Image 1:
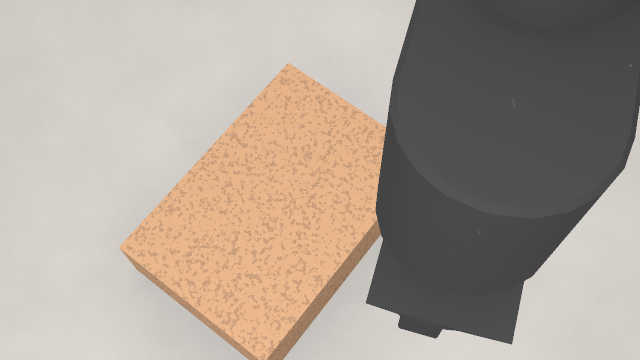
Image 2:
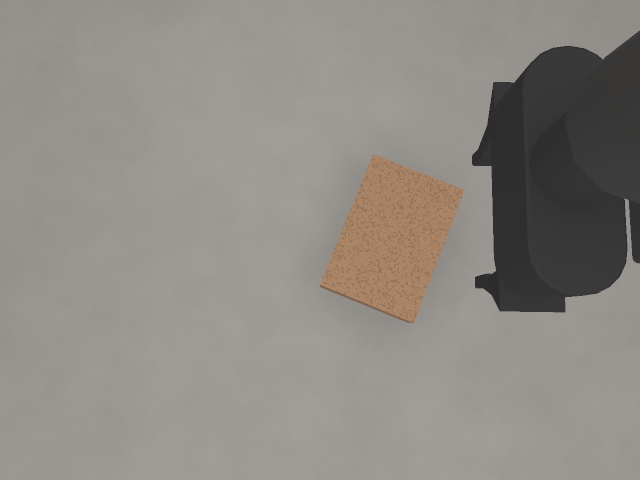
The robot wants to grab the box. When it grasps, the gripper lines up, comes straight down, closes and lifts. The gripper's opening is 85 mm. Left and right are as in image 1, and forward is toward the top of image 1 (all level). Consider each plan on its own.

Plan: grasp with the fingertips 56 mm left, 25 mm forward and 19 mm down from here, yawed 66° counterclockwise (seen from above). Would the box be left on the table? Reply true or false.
false

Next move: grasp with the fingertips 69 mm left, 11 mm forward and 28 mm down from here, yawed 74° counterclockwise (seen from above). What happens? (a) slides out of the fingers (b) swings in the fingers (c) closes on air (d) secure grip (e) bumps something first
d
